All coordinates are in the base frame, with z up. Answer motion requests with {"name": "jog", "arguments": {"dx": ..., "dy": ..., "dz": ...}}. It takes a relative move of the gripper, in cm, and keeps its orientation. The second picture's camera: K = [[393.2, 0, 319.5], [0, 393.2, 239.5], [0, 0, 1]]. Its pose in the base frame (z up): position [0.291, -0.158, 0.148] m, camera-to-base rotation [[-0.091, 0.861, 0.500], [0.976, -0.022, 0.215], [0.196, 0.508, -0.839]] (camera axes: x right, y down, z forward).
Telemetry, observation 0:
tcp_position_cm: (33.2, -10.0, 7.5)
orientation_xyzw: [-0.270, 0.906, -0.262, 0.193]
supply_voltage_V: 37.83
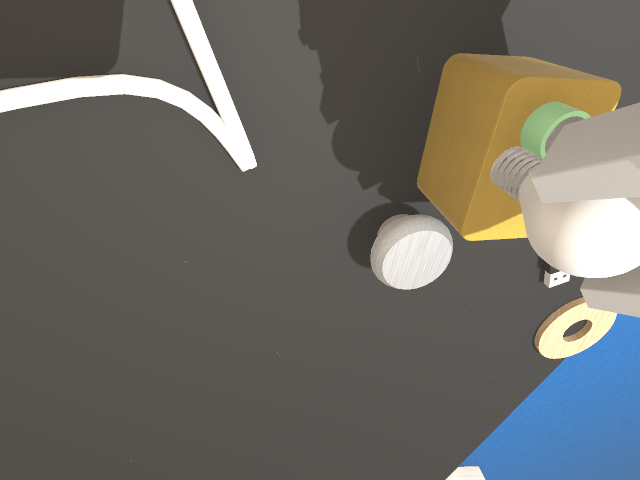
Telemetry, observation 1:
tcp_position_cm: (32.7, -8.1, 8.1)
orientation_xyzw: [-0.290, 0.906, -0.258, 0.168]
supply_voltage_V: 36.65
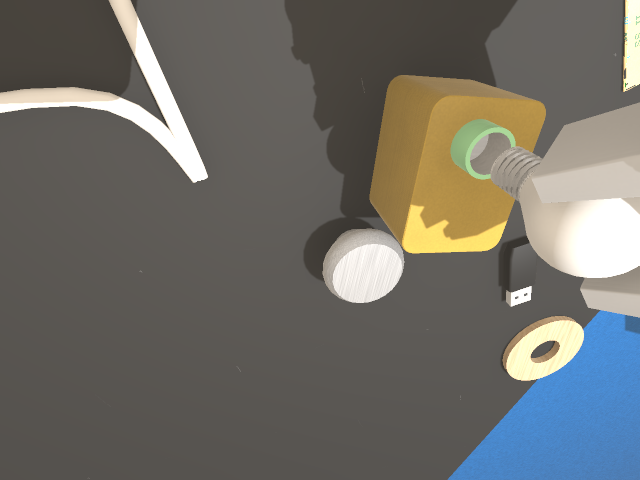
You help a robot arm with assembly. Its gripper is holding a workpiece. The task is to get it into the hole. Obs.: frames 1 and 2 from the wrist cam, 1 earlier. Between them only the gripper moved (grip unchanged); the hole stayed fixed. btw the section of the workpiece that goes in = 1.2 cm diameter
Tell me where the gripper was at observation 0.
(33.2, -10.0, 7.5)
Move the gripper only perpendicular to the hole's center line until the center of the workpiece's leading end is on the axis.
{"name": "jog", "arguments": {"dx": 0.0, "dy": 0.0, "dz": 0.0}}
